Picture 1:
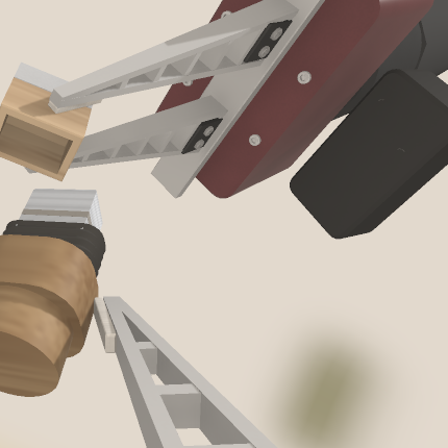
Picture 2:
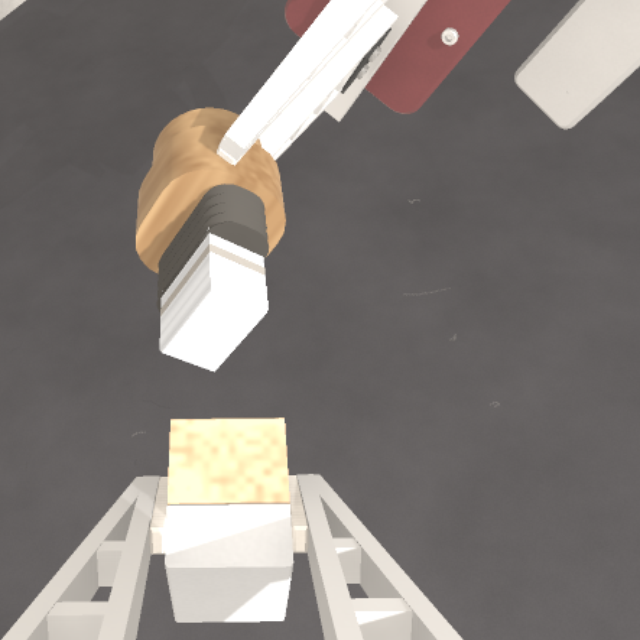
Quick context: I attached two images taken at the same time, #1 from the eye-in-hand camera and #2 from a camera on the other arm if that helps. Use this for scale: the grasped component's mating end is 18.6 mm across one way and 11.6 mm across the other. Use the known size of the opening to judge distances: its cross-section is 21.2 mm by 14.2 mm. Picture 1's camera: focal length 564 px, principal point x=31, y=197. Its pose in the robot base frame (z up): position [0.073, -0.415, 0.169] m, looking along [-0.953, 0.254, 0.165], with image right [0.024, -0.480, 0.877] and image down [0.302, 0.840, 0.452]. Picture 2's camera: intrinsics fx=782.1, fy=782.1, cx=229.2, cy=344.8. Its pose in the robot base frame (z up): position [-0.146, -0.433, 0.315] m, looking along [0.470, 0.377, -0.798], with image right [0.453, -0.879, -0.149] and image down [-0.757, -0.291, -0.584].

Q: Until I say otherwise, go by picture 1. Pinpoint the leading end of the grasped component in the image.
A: x=69, y=204
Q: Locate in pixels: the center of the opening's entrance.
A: x=32, y=145
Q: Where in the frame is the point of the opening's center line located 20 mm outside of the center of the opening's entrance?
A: x=16, y=187
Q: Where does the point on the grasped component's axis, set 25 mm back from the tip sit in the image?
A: x=43, y=267
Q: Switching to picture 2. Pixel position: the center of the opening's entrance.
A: x=228, y=455
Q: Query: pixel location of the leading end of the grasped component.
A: x=212, y=333
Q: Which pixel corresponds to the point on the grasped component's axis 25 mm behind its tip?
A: x=210, y=242
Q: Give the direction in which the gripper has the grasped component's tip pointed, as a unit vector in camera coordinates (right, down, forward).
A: [0.04, 0.74, -0.68]
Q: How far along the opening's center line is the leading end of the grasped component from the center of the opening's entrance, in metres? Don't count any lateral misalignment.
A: 0.016 m
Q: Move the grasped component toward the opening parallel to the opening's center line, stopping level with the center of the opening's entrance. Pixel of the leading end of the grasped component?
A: x=212, y=408
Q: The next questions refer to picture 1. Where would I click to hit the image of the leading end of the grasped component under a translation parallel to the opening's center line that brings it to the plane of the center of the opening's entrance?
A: x=77, y=170
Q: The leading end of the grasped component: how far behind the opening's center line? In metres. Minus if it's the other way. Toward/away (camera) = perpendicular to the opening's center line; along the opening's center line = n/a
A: 0.004
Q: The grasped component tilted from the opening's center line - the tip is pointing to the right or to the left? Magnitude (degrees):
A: 6 deg right
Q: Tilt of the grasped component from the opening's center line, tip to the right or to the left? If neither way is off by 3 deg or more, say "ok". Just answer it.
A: Right
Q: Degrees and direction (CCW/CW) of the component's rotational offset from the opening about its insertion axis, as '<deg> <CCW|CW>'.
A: 32 CCW
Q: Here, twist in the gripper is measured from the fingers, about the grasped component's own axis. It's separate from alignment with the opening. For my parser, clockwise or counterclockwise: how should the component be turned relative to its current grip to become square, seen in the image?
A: clockwise
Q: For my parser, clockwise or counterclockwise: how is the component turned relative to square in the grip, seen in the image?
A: counterclockwise
